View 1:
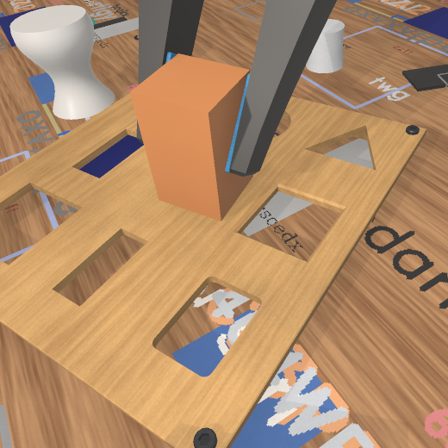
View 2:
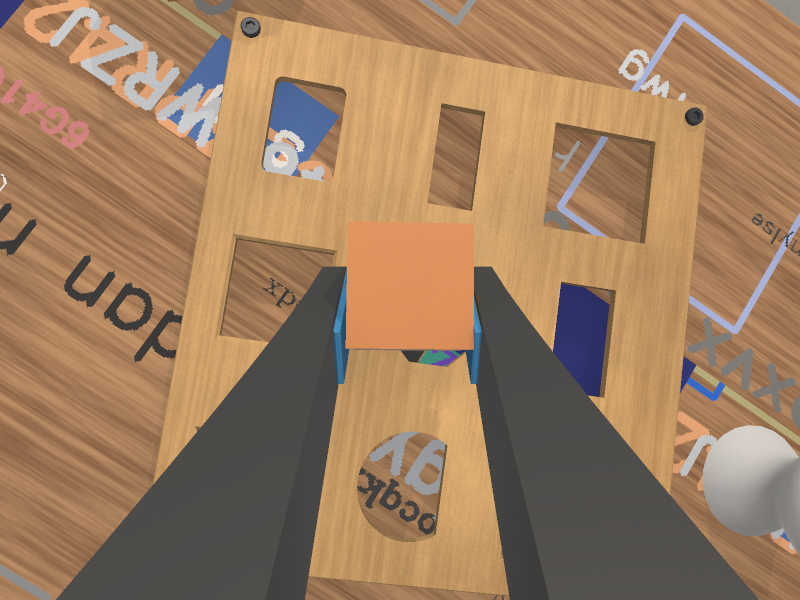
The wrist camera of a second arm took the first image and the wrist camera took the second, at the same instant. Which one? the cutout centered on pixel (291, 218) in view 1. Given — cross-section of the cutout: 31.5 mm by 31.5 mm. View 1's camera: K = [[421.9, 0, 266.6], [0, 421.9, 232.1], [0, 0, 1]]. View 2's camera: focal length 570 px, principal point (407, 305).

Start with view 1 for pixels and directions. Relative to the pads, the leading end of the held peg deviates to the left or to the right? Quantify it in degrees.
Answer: right, 2 deg

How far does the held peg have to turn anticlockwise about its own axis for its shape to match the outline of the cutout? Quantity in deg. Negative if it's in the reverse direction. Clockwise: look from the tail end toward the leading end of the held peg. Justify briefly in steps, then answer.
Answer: Across its leading end, its midline runs from (177, 178) to (238, 197)
Matched to the cutout, that would run from (180, 175) to (235, 200)
So it's rolled about 8° anticlockwise
Answer: -8

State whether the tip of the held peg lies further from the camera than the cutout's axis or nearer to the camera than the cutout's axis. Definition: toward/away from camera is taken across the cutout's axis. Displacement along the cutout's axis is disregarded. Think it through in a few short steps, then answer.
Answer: Leading end at (207, 187), cutout at (291, 218)
Gap along the axis ≈ 2.6 mm
Pushed straight in, it lands at (208, 192)
Its miss has a component of 37.5 px further from the camera
Scale that way ≈ 1.6 px/mm
Offset = 37.5 / 1.6 = 23.4 mm
Answer: further

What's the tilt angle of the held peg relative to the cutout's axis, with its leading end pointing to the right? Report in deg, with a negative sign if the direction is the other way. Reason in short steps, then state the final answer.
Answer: Leading end at (207, 187)
50 mm back along its center line: (191, 81)
If it were straight, that would be at (182, 78)
The difference has a component of 9.4 px to the right
At about 2.89 px/mm, that's 9.4 / 2.89 = 3.3 mm
Its tail end leans asin(3.3 / 50) = 4° that way, so its leading end points to the left
Answer: -4

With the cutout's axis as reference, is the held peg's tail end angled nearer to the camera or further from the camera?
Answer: nearer

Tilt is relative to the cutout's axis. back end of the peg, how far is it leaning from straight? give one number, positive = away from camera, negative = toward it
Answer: -3°

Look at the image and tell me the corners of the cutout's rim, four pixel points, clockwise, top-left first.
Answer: (277, 184), (343, 207), (306, 259), (236, 230)

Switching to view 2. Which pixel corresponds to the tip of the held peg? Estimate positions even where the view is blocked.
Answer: (403, 303)

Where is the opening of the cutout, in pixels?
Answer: (277, 293)

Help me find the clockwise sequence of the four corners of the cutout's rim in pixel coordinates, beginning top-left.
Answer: (235, 237), (334, 253), (319, 349), (218, 335)

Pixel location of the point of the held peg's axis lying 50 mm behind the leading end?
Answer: (410, 285)

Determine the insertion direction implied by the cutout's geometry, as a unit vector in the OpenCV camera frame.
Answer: [-0.12, 0.07, 0.99]

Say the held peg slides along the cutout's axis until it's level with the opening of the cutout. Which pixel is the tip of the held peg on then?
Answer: (402, 304)

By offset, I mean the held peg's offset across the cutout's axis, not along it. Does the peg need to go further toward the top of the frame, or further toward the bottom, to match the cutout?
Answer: Further toward the top

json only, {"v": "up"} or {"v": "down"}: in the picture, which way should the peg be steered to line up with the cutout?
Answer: {"v": "up"}
